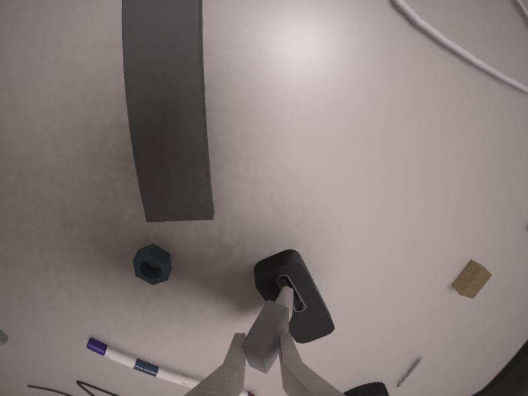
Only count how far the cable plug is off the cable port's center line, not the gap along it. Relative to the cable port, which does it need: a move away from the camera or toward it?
away
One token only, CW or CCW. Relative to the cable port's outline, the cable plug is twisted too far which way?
CW
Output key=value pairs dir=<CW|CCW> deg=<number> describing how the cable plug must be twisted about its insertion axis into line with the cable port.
dir=CCW deg=24
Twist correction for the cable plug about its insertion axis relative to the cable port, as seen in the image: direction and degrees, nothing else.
counterclockwise 24°
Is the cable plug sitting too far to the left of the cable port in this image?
Yes
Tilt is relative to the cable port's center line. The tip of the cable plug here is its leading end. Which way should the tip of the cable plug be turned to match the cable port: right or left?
Left
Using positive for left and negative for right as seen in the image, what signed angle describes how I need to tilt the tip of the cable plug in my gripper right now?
35°
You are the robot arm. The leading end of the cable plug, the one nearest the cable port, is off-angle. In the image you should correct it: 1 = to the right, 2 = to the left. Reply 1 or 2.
2
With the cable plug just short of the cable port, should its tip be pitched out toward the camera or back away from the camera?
Back away from the camera
